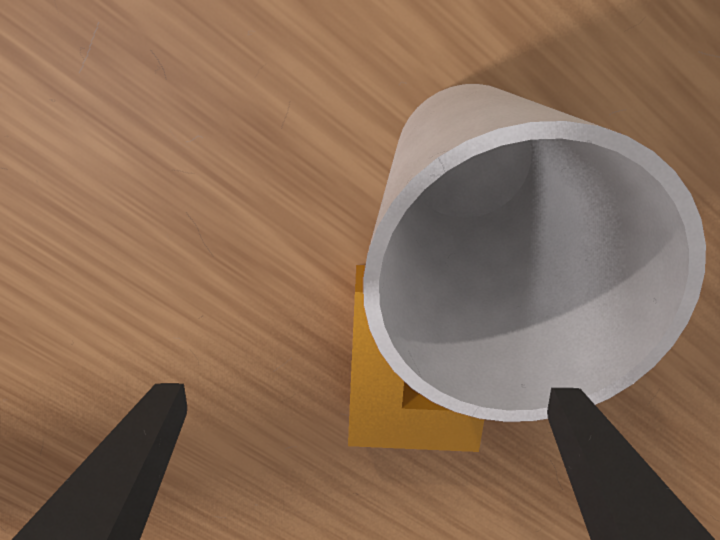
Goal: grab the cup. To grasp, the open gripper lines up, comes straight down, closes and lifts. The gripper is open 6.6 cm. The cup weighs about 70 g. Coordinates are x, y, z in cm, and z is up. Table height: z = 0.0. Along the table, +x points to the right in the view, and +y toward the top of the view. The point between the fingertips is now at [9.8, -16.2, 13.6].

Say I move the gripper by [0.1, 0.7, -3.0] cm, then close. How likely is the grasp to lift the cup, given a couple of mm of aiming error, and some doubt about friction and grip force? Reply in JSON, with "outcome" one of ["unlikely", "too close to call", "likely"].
{"outcome": "unlikely"}

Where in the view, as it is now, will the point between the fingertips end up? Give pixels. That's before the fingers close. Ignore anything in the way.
[373, 285]

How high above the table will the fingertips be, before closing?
10.6 cm

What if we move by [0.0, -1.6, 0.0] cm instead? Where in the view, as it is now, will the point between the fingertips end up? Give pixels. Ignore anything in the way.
[366, 463]

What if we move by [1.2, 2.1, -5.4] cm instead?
[416, 189]

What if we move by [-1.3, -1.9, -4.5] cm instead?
[317, 346]
